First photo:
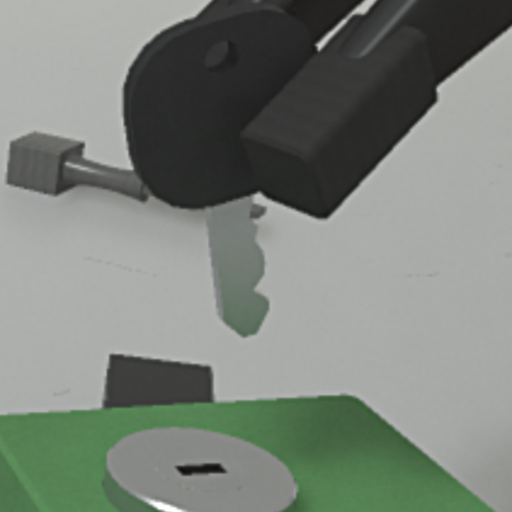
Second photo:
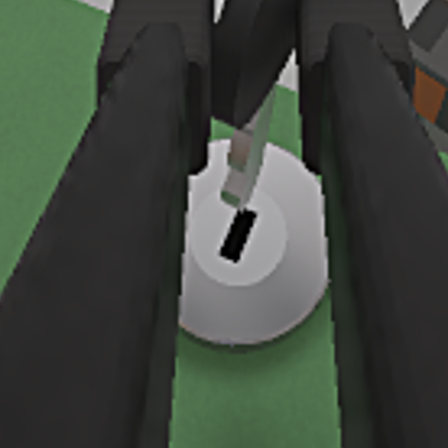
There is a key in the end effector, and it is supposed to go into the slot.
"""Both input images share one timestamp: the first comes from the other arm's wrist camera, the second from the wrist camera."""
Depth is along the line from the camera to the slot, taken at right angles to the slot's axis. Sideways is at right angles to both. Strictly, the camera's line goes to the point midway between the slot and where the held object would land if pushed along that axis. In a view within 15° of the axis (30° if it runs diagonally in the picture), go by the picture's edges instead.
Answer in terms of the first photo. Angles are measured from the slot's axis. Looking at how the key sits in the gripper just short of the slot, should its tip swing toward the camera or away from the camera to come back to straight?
Its tip should swing 11° toward the camera.
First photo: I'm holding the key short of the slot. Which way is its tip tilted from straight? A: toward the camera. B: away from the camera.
B
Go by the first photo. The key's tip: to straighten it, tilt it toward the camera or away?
Toward, by 11°.
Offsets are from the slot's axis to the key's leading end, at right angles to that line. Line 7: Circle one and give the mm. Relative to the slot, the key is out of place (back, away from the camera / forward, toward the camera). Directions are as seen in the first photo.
Back, away from the camera, 2.0 mm
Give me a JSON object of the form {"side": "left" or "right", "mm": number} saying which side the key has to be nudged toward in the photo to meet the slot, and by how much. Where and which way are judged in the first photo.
{"side": "left", "mm": 2.2}
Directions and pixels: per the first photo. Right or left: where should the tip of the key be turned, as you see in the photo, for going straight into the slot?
left
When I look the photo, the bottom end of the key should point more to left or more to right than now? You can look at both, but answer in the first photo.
left
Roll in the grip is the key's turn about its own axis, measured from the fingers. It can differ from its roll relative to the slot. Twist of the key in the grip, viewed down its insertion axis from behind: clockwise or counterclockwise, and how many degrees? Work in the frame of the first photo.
Clockwise 26°
